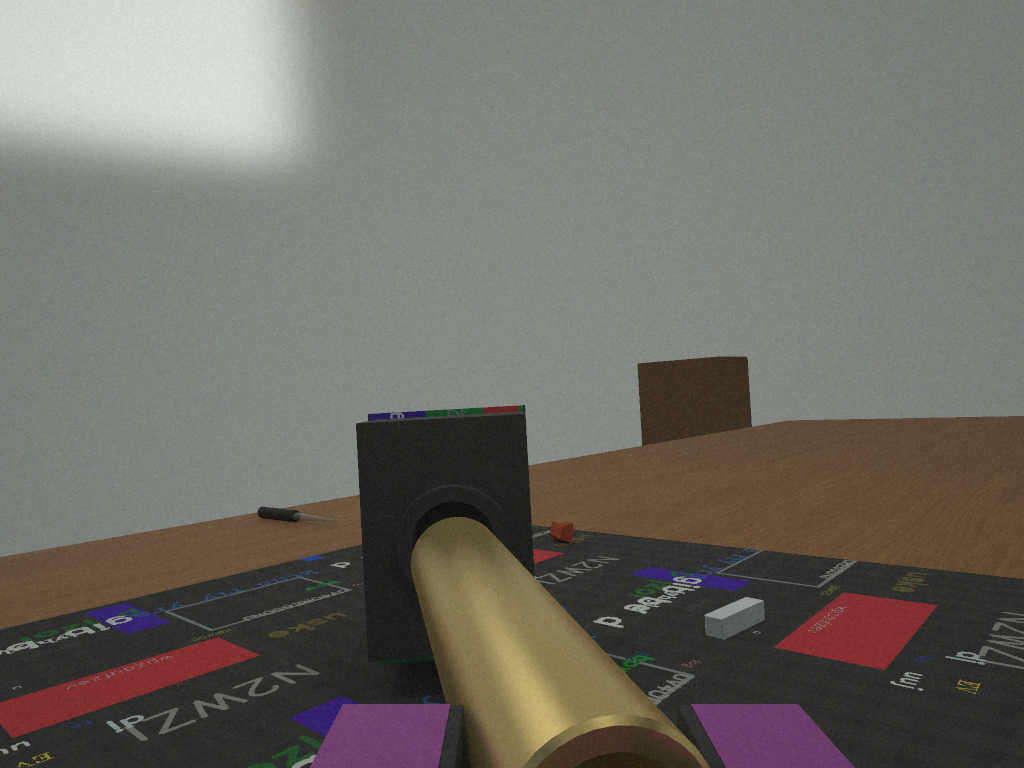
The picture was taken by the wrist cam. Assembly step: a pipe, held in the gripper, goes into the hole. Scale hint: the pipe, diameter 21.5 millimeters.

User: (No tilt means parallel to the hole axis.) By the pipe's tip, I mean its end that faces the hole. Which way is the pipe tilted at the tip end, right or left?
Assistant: Left
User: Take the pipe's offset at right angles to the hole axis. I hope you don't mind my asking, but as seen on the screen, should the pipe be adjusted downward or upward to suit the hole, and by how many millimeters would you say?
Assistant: Downward, 3 mm
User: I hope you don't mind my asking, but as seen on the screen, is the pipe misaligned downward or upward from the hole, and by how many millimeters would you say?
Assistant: Upward, 3 mm
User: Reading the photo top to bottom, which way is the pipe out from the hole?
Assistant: Toward the top
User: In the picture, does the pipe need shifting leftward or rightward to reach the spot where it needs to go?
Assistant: It needs shifting leftward.
